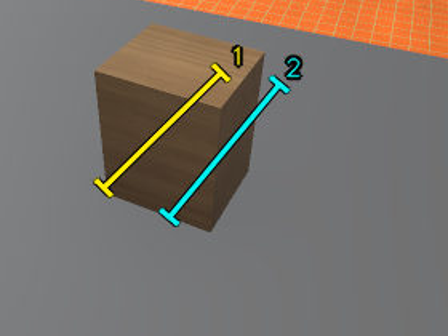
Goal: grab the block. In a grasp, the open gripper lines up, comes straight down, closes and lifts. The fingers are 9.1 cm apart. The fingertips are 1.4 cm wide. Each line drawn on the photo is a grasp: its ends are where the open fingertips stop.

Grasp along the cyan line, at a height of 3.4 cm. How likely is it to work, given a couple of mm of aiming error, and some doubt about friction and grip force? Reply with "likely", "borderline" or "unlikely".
likely
